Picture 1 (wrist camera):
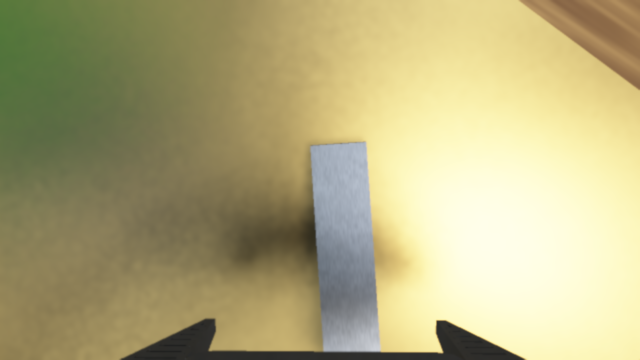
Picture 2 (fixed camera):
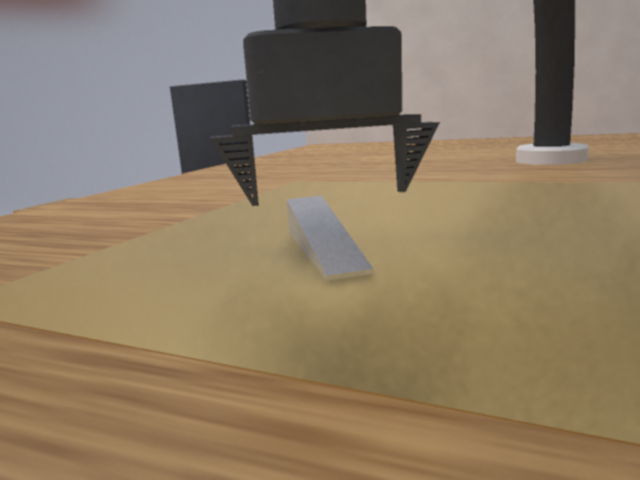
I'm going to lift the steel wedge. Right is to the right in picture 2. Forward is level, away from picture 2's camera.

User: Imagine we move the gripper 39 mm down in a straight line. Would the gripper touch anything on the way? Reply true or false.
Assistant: true
